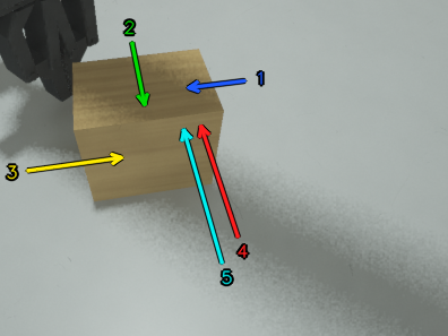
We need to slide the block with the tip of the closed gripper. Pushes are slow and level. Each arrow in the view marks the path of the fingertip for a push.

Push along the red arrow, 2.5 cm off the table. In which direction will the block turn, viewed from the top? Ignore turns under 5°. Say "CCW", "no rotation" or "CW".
CCW
